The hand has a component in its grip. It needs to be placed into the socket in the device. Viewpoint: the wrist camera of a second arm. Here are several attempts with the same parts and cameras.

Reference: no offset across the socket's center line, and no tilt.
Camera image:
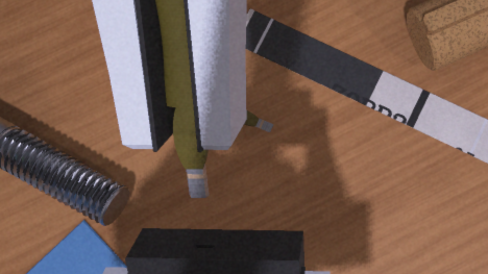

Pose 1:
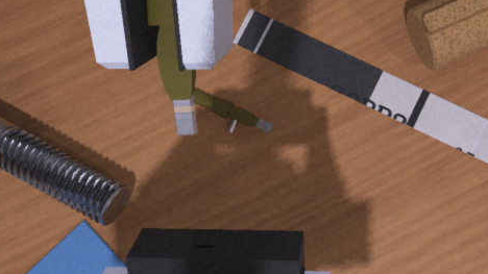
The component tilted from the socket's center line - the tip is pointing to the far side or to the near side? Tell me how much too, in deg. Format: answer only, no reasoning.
Near side, 8°
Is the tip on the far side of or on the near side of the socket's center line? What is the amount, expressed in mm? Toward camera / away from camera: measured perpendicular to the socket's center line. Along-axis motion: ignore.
Near side, 2.4 mm
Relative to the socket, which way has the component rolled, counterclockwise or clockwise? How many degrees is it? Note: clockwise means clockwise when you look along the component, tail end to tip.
0°
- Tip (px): (186, 134)

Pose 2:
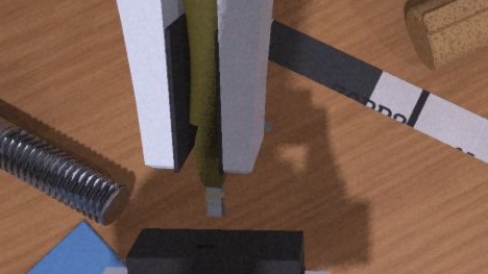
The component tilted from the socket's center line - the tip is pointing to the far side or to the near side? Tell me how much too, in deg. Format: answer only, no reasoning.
Near side, 4°
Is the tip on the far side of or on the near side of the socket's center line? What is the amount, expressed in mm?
Far side, 0.1 mm
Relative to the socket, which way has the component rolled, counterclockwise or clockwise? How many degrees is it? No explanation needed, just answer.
Clockwise, 9°
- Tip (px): (215, 215)

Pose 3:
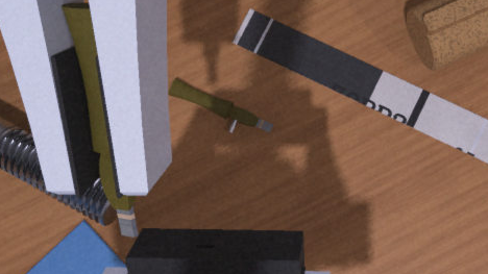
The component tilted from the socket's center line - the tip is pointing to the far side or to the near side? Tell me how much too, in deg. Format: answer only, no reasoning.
Near side, 1°
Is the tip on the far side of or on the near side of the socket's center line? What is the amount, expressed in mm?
Far side, 6.5 mm
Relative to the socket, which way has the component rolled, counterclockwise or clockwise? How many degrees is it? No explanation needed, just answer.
Clockwise, 15°
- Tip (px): (129, 235)

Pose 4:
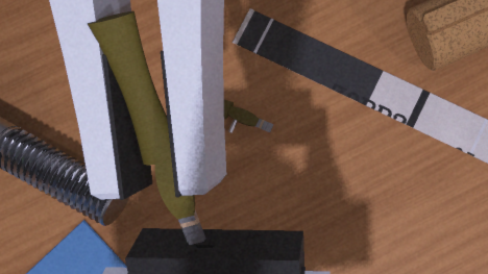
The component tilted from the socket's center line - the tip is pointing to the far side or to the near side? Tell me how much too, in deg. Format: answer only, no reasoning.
Near side, 4°
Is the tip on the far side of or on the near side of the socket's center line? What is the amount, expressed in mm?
Near side, 0.2 mm
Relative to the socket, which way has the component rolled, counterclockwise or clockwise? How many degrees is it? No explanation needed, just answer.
Counterclockwise, 10°
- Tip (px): (196, 242)
